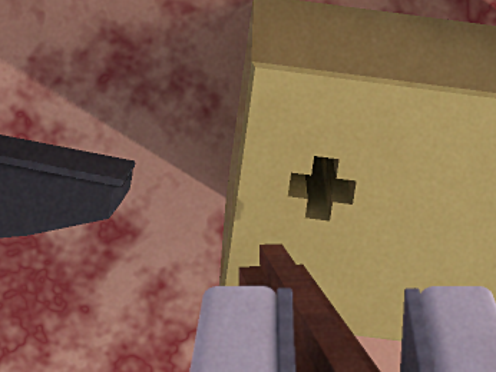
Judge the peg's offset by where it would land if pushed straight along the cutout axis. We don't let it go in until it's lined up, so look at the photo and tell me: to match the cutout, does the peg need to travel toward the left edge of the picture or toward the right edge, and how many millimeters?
Toward the right edge, 9.0 mm
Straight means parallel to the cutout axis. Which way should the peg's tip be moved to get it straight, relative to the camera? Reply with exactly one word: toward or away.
toward
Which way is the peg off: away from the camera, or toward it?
away
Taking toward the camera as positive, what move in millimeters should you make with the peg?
9.7 mm
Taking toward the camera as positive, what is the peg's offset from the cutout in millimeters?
-9.7 mm
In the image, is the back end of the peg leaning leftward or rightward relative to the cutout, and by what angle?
Rightward, 8°
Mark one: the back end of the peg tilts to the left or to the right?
right
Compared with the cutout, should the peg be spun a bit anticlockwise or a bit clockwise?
clockwise
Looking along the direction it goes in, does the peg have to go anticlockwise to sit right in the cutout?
No
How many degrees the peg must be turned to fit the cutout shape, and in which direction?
8° clockwise
